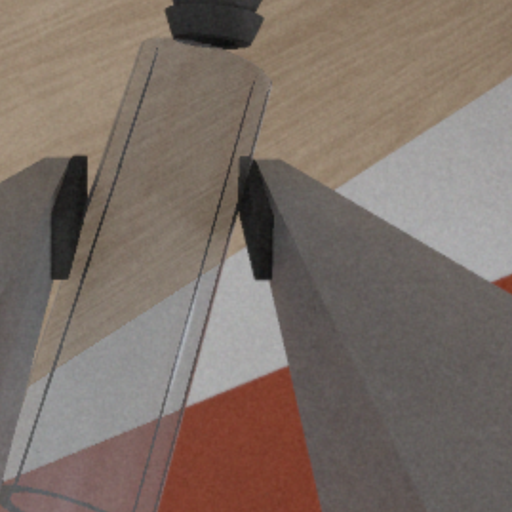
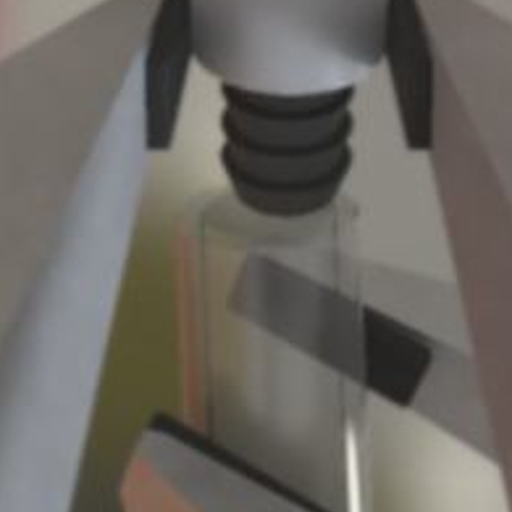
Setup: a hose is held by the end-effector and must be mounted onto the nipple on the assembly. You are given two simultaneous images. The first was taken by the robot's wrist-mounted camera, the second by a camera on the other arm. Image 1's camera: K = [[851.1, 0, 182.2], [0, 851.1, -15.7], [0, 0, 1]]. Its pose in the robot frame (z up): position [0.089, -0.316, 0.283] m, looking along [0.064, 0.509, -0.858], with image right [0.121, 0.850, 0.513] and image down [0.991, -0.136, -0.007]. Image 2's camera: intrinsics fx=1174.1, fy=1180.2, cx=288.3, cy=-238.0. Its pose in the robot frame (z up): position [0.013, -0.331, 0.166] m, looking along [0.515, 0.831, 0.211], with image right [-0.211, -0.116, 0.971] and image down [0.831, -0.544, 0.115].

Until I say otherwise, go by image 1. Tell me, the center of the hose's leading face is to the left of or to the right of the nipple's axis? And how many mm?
left, 0.5 mm
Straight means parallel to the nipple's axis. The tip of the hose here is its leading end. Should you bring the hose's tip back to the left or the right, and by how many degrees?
The left, 11°
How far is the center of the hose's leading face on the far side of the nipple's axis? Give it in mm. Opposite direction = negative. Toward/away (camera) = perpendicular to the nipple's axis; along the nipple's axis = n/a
1.7
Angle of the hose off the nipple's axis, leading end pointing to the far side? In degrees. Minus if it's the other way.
8
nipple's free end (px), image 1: [211, 41]
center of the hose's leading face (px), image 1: [205, 64]
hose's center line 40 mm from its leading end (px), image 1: [102, 404]
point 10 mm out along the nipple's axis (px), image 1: [204, 122]
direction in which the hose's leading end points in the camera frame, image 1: [0.29, -0.89, 0.36]
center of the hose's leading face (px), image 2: [267, 209]
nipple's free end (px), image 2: [285, 186]
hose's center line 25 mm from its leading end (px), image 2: [278, 472]
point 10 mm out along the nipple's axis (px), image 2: [284, 278]
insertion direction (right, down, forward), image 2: [0.02, -0.97, -0.23]
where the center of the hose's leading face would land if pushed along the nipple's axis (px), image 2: [267, 184]
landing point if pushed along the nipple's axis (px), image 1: [207, 43]
